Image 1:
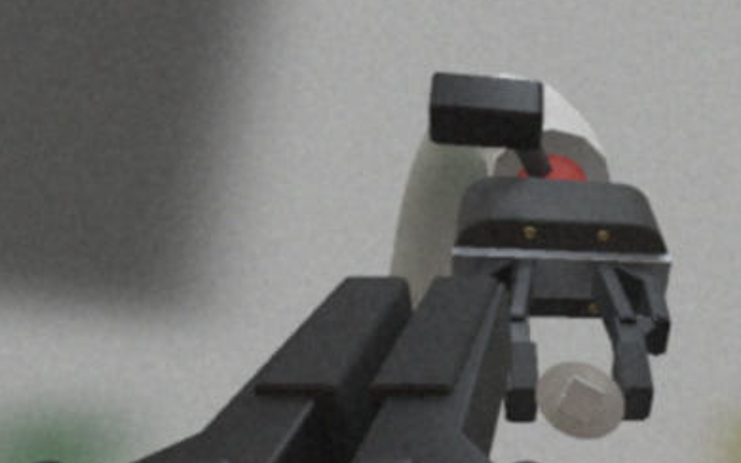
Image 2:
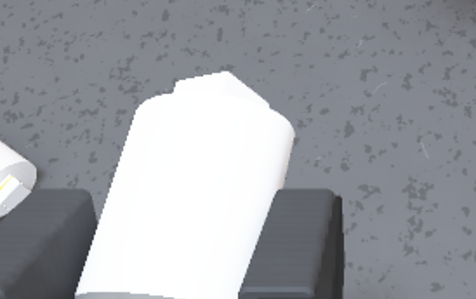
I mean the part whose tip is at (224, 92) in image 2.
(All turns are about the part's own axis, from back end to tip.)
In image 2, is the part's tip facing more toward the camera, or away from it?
away
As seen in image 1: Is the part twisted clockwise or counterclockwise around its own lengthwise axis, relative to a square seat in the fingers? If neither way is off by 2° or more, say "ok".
clockwise
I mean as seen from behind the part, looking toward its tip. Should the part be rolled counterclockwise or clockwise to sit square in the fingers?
clockwise
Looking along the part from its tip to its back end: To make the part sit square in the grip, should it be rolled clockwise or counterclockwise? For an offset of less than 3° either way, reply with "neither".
counterclockwise
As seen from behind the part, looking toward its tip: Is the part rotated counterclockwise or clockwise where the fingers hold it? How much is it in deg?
counterclockwise, 27.0°
